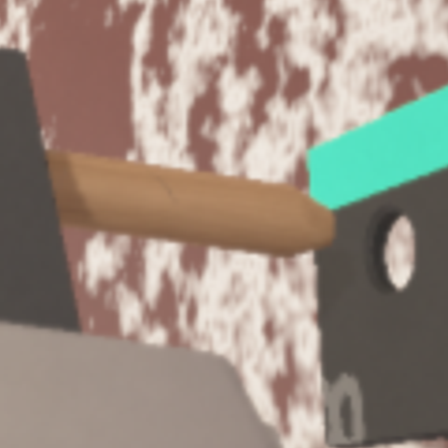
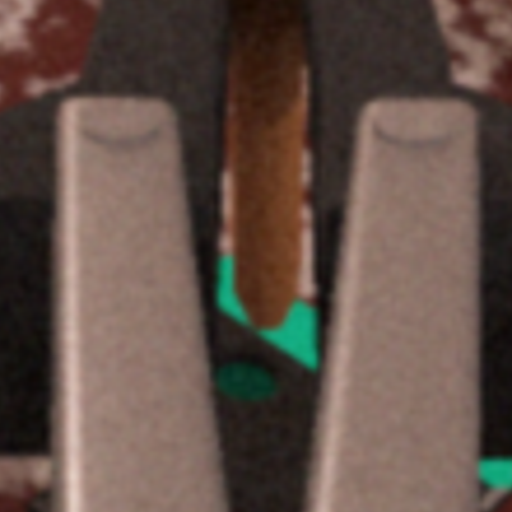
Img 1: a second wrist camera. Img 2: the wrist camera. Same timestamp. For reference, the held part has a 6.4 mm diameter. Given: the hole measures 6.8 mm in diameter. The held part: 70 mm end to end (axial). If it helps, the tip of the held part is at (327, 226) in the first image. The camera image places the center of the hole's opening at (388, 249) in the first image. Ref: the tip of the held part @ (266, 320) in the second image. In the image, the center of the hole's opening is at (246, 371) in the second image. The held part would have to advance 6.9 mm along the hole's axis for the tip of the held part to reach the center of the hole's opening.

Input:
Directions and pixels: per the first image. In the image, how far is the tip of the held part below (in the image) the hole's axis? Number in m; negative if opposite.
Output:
-0.001
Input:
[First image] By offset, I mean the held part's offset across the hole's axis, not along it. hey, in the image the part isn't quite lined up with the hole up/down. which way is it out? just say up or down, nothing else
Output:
up
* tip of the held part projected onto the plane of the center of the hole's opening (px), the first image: (392, 242)
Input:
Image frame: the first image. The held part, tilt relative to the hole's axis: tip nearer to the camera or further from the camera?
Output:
nearer
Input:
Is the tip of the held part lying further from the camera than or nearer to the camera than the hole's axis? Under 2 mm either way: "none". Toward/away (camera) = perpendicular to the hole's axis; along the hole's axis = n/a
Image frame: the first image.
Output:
none
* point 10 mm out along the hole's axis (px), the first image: (293, 227)
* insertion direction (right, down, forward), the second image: [-0.17, 0.87, 0.46]
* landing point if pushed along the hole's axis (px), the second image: (255, 373)
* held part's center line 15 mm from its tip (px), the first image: (170, 204)
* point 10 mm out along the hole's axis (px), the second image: (262, 294)
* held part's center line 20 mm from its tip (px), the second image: (267, 138)
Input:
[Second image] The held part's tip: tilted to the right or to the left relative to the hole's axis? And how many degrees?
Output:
9.2 deg right
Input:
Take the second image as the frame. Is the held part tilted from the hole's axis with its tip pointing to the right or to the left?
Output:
right
